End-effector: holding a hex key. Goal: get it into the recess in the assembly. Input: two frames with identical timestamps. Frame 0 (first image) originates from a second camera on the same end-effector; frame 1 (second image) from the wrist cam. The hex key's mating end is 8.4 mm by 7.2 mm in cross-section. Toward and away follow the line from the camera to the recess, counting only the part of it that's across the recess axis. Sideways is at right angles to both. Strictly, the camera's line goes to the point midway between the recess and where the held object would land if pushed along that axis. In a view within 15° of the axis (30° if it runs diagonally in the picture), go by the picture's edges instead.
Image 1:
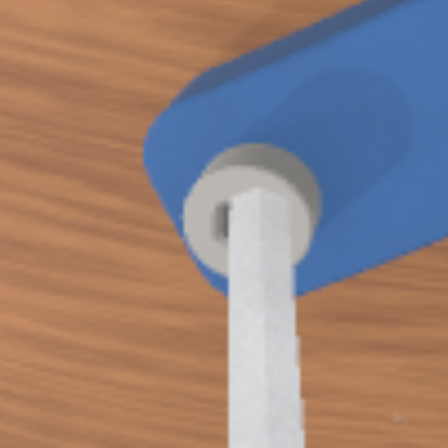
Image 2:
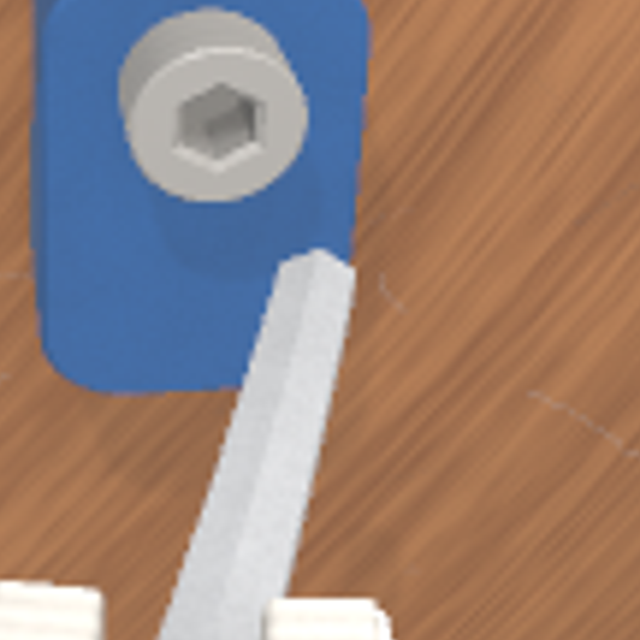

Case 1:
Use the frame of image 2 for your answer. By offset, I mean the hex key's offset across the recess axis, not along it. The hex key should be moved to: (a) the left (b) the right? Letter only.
a
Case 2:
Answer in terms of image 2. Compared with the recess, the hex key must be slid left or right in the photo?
Left
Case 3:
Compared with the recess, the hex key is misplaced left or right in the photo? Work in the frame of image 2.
Right
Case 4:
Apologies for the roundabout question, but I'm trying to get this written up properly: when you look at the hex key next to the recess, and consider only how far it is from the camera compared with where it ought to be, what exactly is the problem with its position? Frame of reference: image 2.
It's too far from the camera
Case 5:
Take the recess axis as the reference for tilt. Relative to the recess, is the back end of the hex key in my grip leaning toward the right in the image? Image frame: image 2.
No
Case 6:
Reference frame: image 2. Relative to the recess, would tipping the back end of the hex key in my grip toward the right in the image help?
Yes
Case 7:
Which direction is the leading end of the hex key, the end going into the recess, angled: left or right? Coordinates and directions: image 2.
right
